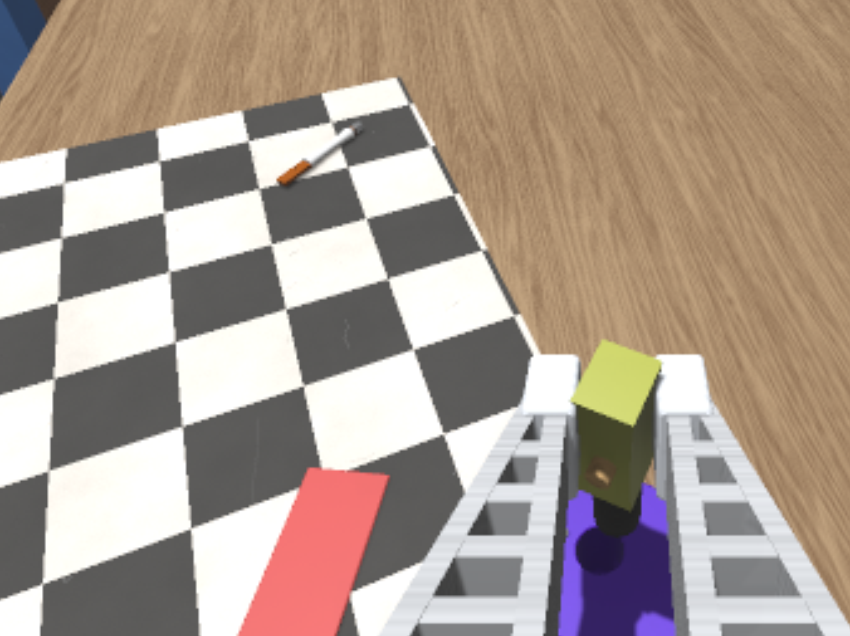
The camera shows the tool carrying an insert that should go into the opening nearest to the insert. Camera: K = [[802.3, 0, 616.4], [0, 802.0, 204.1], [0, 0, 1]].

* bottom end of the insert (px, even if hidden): (617, 514)
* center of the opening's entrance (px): (599, 549)
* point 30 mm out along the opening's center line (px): (601, 466)
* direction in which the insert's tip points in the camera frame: [0.00, 0.68, 0.73]
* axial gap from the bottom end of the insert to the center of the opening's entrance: 7.1 mm
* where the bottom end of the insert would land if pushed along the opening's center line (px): (616, 532)
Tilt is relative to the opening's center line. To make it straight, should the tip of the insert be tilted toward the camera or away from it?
The tip should be tilted 6° toward the camera.
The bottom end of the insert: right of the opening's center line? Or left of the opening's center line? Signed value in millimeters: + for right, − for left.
3.1
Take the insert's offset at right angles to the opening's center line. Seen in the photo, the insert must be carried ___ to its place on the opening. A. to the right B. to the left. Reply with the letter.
B
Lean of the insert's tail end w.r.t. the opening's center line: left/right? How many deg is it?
left, 1 deg
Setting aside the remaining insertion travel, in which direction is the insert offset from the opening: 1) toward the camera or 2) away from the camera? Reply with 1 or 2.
2
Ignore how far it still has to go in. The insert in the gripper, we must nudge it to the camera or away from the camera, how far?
To the camera, 3.5 mm.
